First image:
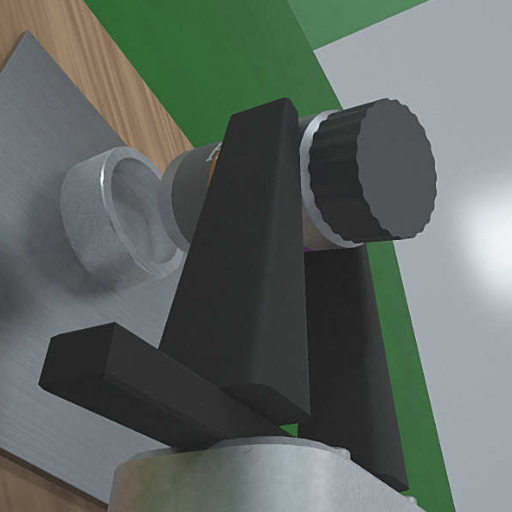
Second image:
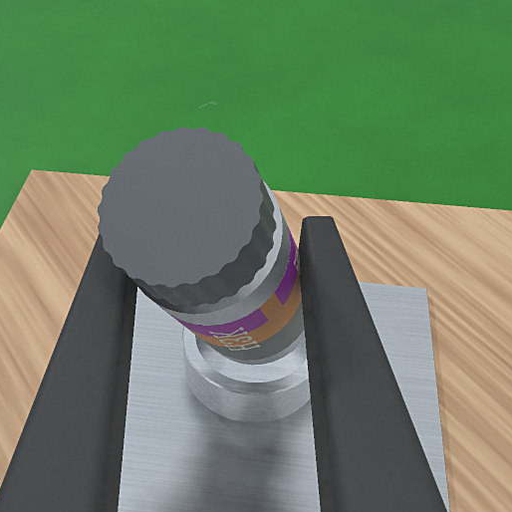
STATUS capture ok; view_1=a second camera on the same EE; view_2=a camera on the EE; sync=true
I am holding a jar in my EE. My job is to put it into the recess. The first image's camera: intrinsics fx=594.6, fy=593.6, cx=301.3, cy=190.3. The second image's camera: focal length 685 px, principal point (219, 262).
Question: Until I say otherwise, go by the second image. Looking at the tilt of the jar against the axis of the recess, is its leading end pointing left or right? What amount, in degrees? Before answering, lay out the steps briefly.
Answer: Leading end at (257, 306)
50 mm back along its center line: (202, 235)
If it were straight, that would be at (267, 142)
The difference has a component of 57.0 px left
At about 5.2 px/mm, that's 57.0 / 5.2 = 11.0 mm
Its tail end leans asin(11.0 / 50) = 13° that way, so its leading end points right
=> Right, 13°

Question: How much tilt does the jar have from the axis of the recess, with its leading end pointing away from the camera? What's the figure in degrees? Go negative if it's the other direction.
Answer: 26

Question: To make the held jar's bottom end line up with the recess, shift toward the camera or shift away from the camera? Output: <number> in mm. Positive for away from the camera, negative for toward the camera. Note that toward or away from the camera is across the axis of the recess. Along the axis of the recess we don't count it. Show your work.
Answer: The second image: leading end at (257, 306), recess at (253, 333)
The first image: leading end at (200, 204), recess at (147, 210)
Let g be the gap along the axis, d the offset away from the second image's camera, and s the offset to the right in the second image
s ≈ 0.5 mm
In the second image it looks 6.8 mm out along the axis: 0.63 g + 0.78 d = 6.8
In the first image it looks 13.7 mm out along the axis: 0.88 g + 0.37 d + 0.3 s = 13.7
Solving: g = 17.8 mm, d = -5.6 mm
=> 5.6
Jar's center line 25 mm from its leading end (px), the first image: (263, 192)
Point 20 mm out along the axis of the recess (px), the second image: (256, 284)
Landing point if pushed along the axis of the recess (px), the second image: (254, 349)
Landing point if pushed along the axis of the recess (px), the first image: (146, 225)
